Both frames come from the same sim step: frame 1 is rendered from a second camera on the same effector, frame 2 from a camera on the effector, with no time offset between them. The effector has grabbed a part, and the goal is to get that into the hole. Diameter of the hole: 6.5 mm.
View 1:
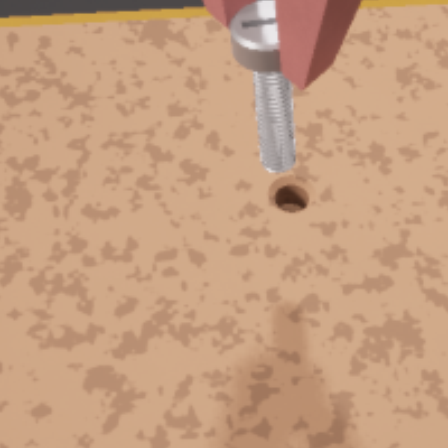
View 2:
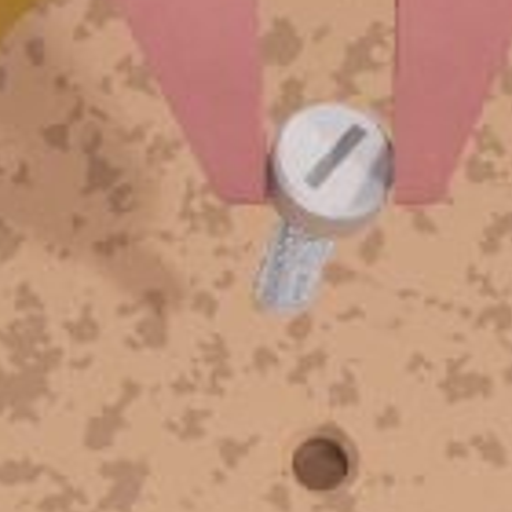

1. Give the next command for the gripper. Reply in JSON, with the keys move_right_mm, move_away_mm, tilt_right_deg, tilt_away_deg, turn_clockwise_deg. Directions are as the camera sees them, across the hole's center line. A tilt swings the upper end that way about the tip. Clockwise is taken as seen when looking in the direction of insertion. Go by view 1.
{"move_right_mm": 2.9, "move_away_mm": 11.3, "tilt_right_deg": 7, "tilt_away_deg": -6, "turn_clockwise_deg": 0}
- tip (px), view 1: (278, 161)
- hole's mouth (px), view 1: (292, 194)
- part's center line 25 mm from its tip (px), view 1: (269, 37)
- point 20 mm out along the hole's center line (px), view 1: (299, 120)
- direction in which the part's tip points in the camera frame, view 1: [0.05, 0.57, 0.82]
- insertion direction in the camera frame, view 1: [-0.06, 0.48, 0.88]
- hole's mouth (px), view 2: (320, 460)
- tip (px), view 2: (280, 287)
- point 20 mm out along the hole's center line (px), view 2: (328, 393)
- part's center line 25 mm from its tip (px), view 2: (329, 171)
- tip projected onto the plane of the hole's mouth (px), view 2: (276, 372)
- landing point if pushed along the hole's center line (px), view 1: (272, 241)
